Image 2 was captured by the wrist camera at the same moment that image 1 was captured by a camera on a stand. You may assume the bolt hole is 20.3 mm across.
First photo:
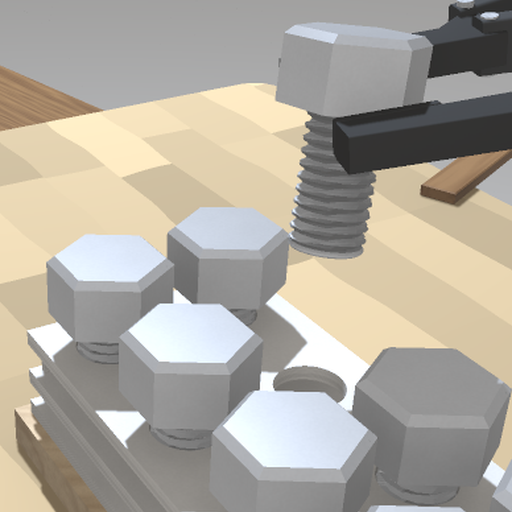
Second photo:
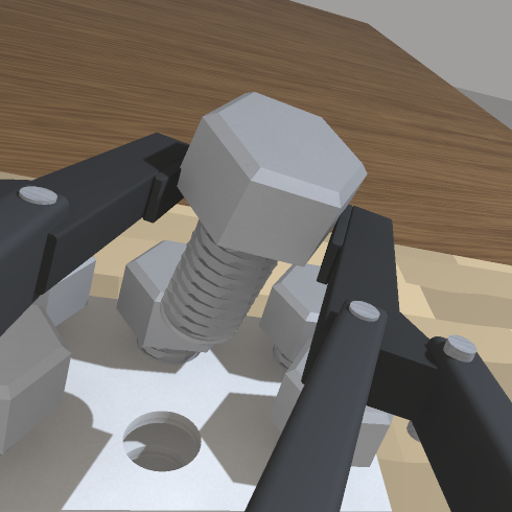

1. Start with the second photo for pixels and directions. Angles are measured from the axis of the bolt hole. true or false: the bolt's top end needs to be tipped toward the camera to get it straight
false

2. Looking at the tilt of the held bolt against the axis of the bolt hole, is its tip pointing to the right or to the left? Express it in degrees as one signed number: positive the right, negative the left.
-9

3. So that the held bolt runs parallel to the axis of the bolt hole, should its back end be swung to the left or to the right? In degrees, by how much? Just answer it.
9° left
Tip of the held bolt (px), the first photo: x=325, y=248
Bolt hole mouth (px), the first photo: x=309, y=386
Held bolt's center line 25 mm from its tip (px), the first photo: x=340, y=152
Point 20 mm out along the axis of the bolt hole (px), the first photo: x=316, y=324
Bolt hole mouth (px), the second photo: x=163, y=439
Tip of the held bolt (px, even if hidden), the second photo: x=199, y=314
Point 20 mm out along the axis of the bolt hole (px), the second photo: x=179, y=385
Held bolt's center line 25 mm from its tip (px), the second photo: x=238, y=242
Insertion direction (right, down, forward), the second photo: [-0.35, 0.85, 0.39]
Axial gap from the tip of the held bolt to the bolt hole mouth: 43 mm
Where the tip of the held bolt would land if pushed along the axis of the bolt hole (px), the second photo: x=162, y=439
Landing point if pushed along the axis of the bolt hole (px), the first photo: x=309, y=386
